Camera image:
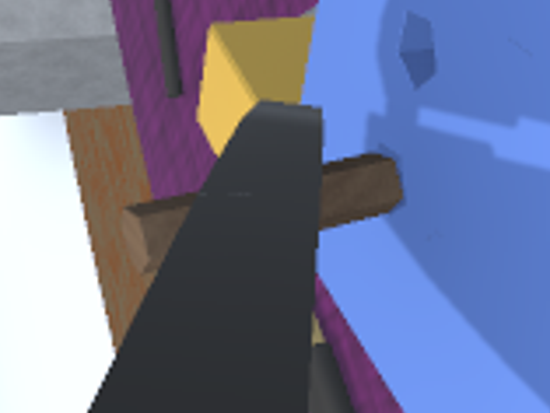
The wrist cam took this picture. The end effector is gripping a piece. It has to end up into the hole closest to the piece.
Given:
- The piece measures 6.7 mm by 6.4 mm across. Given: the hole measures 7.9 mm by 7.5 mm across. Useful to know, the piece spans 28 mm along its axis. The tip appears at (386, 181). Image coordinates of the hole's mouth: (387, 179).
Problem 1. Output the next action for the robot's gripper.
Tilt the piece's tail end 5° up in the image and 3° away from the camera, pivoting on its tip. Turn it 7° clockwise, as seen from its tail end. Shift the piece 0.6 mm away from the camera. Then slide it straight in.
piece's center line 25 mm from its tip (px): (163, 233)
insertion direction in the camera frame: [0.88, -0.04, 0.48]
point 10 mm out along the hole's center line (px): (300, 192)
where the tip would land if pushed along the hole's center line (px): (390, 180)
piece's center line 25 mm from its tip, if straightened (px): (155, 213)
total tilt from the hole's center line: 6°
